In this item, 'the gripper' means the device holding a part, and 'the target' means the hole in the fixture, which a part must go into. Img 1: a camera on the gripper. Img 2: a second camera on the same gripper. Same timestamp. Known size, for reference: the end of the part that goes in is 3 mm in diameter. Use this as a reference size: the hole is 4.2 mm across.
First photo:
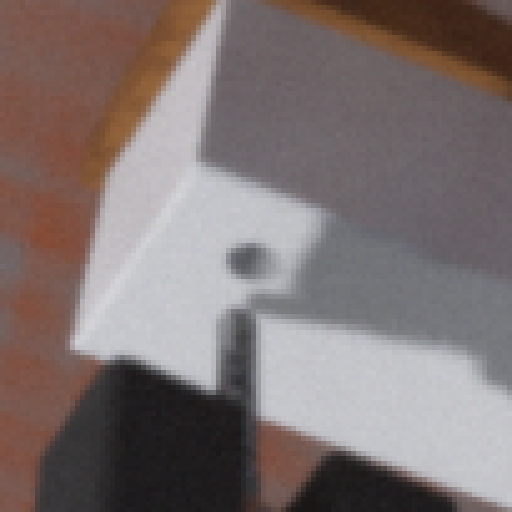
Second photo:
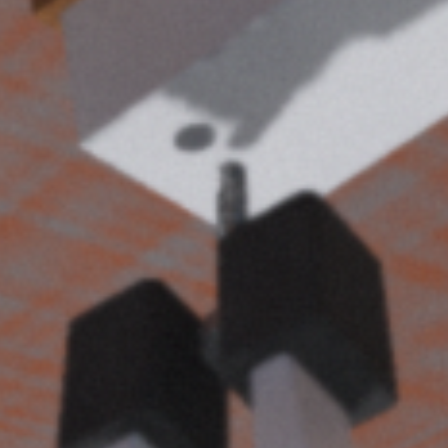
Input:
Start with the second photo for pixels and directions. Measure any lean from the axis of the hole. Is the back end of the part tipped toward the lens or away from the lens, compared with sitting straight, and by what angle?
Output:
Toward the lens, 14°
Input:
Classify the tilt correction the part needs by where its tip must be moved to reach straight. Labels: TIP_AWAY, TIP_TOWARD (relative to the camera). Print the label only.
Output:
TIP_TOWARD
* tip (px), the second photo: (231, 171)
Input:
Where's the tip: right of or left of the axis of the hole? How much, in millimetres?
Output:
right, 3 mm
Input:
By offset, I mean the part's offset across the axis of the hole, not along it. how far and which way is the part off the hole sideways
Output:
3 mm right
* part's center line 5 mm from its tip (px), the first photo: (236, 369)
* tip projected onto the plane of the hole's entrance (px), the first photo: (240, 295)
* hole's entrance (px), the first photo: (255, 263)
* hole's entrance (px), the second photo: (195, 137)
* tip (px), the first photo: (236, 322)
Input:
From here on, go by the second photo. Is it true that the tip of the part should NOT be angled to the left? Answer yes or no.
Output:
no
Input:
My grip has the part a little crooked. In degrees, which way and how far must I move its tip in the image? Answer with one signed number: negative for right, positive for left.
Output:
8°
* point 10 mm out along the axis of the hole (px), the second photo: (214, 226)
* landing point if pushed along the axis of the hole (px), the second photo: (226, 151)
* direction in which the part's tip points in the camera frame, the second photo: [0.00, -0.50, 0.86]
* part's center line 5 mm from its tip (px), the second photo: (232, 207)
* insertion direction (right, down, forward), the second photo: [-0.17, -0.67, 0.72]
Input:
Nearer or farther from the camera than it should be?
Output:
farther
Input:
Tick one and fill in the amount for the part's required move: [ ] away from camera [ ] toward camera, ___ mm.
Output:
Toward camera, 3 mm
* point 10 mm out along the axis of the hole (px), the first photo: (236, 382)
